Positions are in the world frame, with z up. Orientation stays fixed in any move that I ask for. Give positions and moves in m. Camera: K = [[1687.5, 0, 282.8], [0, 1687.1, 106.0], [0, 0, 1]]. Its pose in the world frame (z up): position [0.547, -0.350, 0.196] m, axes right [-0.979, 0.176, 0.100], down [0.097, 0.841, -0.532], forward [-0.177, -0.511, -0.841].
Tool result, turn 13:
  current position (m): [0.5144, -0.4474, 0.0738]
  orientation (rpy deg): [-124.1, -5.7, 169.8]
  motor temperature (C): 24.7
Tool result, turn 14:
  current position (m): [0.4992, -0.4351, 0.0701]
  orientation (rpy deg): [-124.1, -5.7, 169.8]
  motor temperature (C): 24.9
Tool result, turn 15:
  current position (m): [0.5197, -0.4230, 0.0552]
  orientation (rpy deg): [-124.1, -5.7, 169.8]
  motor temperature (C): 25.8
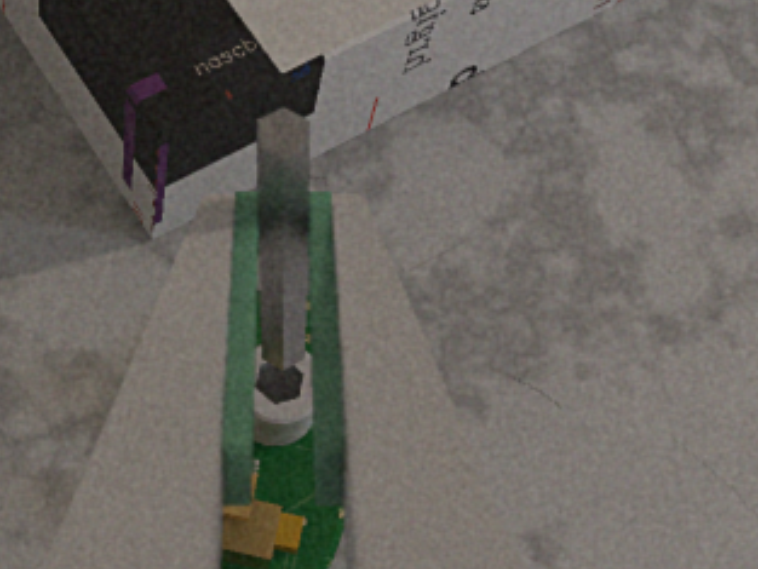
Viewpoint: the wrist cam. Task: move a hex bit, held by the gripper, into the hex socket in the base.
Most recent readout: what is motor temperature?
25.8 C

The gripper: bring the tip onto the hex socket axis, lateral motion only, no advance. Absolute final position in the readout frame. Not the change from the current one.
[0.5179, -0.4261, 0.0552]

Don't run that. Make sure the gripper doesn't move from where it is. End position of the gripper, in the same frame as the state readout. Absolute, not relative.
[0.5197, -0.4230, 0.0552]
